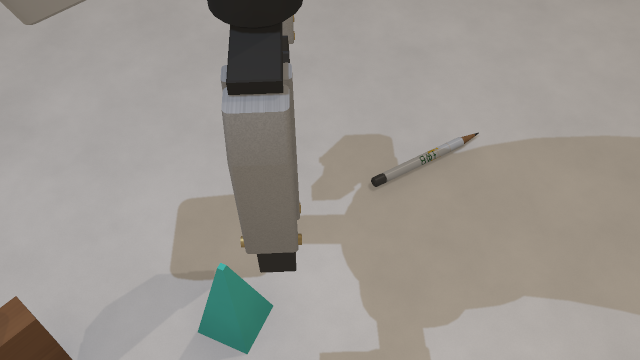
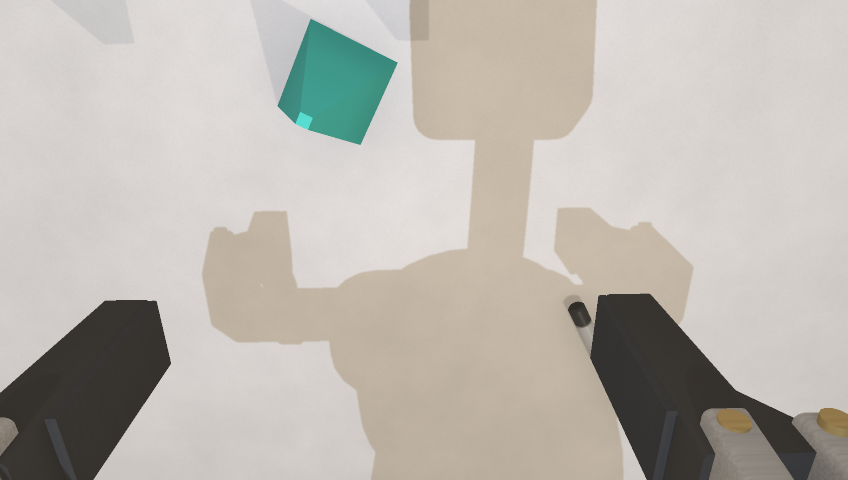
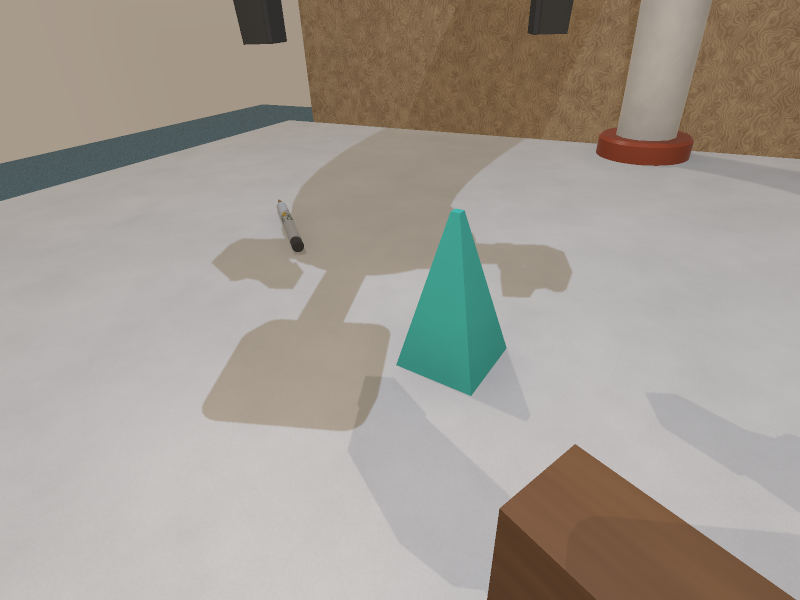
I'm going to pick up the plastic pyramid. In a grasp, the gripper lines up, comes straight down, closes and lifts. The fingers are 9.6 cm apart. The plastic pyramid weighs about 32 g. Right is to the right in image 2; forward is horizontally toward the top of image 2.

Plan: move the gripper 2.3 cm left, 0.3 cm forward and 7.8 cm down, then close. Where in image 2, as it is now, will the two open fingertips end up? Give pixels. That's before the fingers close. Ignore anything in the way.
(189, 202) and (464, 198)

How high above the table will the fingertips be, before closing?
4.7 cm

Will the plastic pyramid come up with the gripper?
No.

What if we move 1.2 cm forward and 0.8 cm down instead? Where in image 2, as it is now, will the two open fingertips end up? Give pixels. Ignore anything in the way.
(169, 267) and (589, 262)

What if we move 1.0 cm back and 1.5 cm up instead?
(144, 413) and (607, 407)

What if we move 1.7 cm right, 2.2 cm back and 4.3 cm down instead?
(289, 315) and (599, 311)
